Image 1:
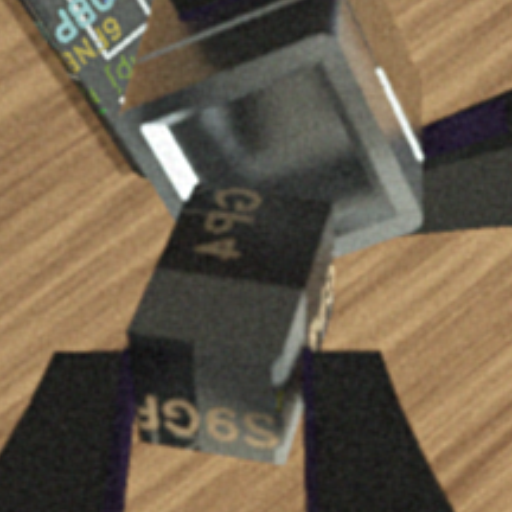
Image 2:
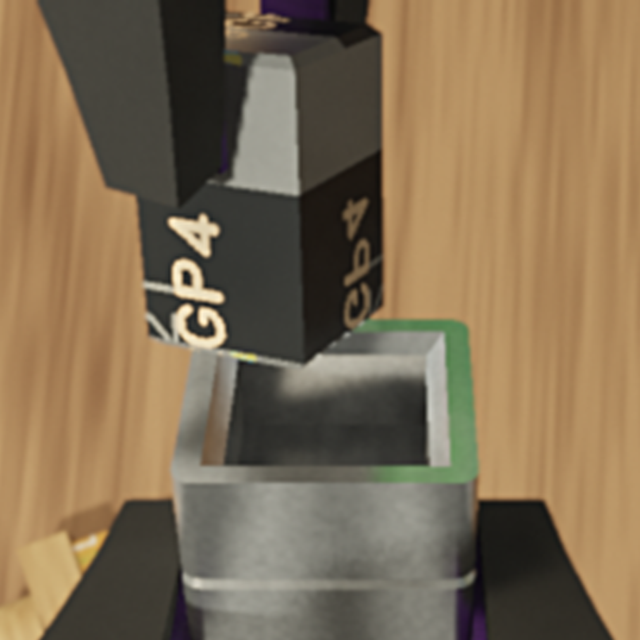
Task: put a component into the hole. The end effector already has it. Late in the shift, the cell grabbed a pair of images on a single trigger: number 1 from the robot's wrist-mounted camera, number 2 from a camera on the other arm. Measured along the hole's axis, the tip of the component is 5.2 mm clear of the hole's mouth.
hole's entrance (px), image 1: [272, 172]
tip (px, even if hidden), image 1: [266, 244]
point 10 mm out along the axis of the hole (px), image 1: [265, 222]
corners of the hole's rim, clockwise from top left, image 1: [161, 134], [312, 76], [380, 209], [236, 260]
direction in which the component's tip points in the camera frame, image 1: [0.20, -0.69, 0.69]
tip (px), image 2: [269, 329]
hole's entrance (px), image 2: [329, 395]
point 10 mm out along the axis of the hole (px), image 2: [326, 299]
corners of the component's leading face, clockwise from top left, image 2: [161, 343], [241, 293], [372, 315], [300, 369]
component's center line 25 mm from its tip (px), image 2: [256, 44]
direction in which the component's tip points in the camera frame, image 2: [0.00, 0.86, 0.50]
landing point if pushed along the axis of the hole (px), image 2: [272, 377]
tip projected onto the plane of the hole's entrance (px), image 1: [269, 218]

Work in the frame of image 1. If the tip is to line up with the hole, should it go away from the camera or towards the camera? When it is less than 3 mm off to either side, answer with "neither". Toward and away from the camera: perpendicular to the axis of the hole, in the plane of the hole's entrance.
towards

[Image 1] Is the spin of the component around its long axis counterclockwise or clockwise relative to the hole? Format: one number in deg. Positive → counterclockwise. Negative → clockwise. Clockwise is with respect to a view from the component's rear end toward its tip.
-25.4

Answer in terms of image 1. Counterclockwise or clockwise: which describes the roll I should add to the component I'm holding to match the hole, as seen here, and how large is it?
Counterclockwise, 25.4°.

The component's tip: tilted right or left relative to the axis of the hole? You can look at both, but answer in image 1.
right

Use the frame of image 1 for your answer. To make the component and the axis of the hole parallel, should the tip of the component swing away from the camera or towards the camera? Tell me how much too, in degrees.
away, 5.7 degrees

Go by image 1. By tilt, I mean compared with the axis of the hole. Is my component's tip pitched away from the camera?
No.

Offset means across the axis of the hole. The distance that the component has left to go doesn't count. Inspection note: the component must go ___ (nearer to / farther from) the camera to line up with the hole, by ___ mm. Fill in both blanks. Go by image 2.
Nearer to, 3.3 mm

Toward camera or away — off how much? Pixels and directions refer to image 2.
3.3 mm away from the camera.
